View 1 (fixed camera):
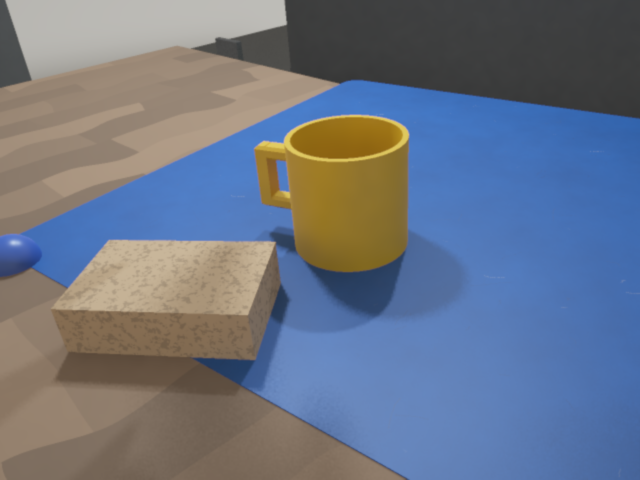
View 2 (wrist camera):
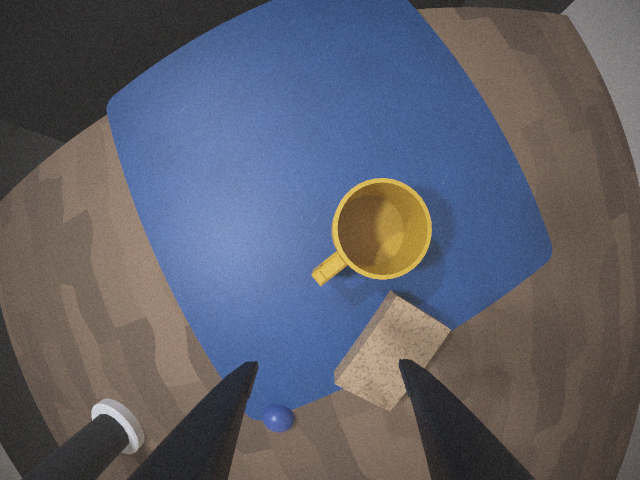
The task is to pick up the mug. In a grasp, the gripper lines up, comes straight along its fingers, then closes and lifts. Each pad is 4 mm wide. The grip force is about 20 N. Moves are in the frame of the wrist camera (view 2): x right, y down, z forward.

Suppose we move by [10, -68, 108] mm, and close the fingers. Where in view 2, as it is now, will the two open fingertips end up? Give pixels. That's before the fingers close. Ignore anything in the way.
[295, 228] and [377, 226]

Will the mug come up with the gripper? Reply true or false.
true
